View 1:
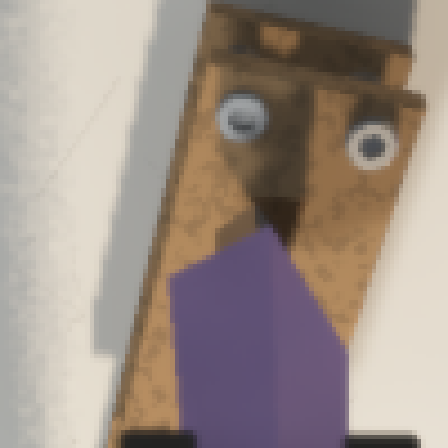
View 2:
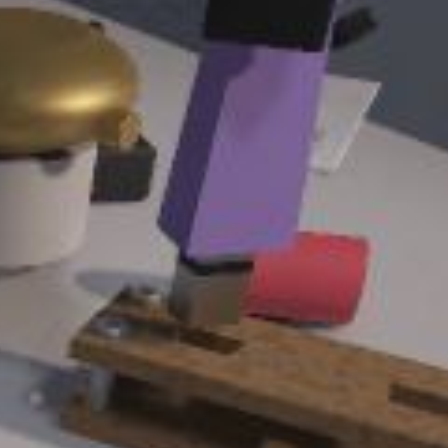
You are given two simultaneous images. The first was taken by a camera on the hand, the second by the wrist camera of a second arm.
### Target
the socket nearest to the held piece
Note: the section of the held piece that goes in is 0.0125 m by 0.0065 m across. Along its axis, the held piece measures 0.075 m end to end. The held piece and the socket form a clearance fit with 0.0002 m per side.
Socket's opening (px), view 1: [268, 237]

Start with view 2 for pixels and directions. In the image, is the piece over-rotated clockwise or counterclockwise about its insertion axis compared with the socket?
counterclockwise

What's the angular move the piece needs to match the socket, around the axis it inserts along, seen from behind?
43 degrees clockwise
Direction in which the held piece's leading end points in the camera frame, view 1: [0.00, -0.59, 0.81]
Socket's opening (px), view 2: [207, 340]
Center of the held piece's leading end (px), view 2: [205, 318]
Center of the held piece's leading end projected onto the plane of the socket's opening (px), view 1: [256, 230]
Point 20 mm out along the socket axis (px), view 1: [273, 320]

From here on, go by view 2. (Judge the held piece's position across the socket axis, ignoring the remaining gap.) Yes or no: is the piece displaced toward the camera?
Yes

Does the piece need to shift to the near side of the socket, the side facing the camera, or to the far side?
far
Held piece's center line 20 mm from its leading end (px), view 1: [260, 336]
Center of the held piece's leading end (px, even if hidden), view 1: [256, 250]
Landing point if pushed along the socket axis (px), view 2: [200, 343]
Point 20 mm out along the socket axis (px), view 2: [230, 236]
